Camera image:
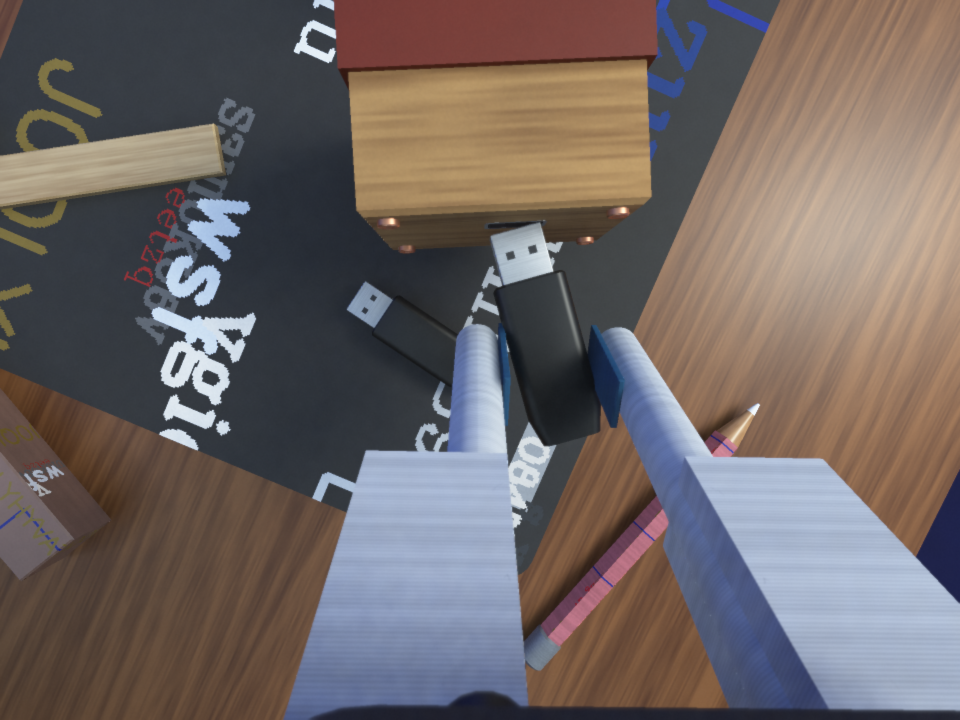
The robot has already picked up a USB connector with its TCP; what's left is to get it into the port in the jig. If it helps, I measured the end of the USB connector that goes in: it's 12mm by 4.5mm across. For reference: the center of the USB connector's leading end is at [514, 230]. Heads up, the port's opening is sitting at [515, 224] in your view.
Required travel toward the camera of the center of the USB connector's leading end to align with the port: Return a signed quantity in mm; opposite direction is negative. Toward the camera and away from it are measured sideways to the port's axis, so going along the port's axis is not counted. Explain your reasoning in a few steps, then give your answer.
Tip at [514, 230], port at [515, 224]
Gap along the axis ≈ 1.4 mm
Pushed straight in, it lands at [513, 224]
Its miss has a component of 0.7 px toward the camera
Scale that way ≈ 0.87 px/mm
Offset = 0.7 / 0.87 = 0.8 mm
Answer: -0.8

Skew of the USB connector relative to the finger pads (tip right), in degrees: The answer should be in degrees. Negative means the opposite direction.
-17

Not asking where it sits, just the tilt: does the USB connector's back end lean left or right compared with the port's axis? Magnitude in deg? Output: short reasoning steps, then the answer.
Tip at [514, 230]
50 mm back along its center line: [570, 435]
If it were straight, that would be at [524, 442]
The difference has a component of 46.4 px right
At about 4.24 px/mm, that's 46.4 / 4.24 = 10.9 mm
Its back end leans asin(10.9 / 50) = 13° that way, so its tip points left
Answer: Right, 13°
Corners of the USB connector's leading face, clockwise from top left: [489, 235], [540, 221], [537, 225], [489, 239]
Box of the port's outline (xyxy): [487, 221, 543, 228]
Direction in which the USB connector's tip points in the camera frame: [-0.27, -0.96, -0.04]
